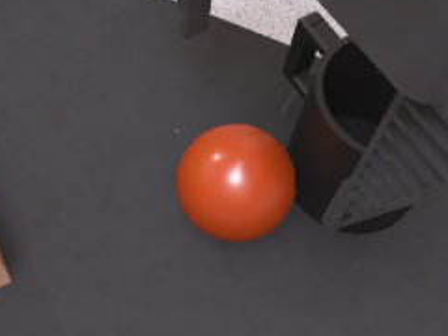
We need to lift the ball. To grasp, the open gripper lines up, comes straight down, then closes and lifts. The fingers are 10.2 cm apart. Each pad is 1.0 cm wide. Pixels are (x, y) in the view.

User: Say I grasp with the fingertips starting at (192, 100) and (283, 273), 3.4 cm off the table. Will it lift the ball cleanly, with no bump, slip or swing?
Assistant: Yes.
